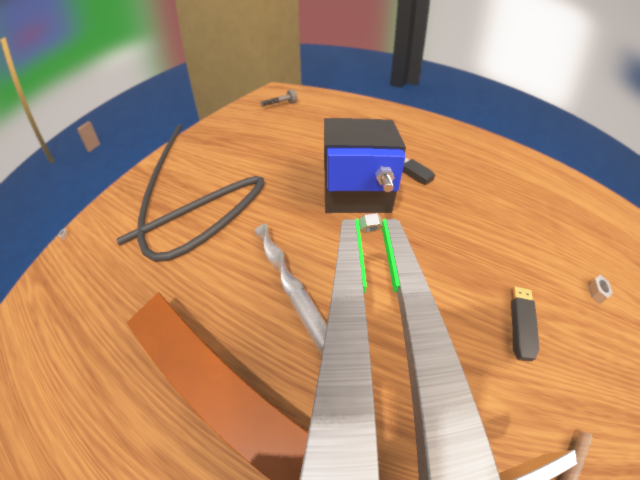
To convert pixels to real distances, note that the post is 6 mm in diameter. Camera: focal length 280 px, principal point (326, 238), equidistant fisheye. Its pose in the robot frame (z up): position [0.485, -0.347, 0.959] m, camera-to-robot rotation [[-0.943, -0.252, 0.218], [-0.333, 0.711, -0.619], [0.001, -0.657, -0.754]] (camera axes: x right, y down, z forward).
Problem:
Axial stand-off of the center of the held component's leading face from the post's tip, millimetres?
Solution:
35.8 mm
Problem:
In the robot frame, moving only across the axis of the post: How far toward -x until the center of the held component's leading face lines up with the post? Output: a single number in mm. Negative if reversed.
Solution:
16.0
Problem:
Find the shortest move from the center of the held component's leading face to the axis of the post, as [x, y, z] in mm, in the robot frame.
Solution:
[-16.0, -6.0, -11.7]
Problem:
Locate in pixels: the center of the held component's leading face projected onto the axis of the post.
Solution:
(401, 235)
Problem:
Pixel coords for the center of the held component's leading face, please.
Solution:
(369, 218)
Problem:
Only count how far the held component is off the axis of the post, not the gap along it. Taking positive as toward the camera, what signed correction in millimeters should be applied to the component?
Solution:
-16.2 mm
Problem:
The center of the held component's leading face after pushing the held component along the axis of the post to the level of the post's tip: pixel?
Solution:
(360, 171)
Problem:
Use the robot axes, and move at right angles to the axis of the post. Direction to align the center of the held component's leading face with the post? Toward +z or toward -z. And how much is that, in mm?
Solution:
-z, 11.7 mm
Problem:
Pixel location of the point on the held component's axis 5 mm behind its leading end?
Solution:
(371, 228)
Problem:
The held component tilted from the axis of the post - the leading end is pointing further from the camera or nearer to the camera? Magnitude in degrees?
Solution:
nearer, 24 deg
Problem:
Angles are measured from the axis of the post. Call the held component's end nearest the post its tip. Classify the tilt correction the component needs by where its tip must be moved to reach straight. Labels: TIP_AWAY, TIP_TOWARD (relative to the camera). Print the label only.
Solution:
TIP_AWAY
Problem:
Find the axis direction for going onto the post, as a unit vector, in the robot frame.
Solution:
[0.35, -0.94, 0.00]
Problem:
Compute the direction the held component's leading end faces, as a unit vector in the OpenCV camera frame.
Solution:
[-0.15, -0.94, 0.32]
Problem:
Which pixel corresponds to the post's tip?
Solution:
(388, 188)
